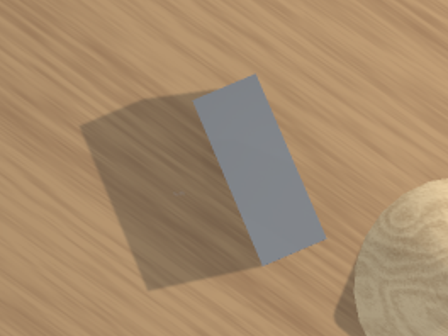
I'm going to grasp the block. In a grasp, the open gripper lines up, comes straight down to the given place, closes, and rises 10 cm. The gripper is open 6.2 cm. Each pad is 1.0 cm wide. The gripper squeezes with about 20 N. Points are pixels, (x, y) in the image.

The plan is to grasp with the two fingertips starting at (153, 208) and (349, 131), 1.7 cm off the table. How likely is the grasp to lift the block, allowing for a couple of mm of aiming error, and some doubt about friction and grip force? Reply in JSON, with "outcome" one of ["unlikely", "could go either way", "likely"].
{"outcome": "likely"}
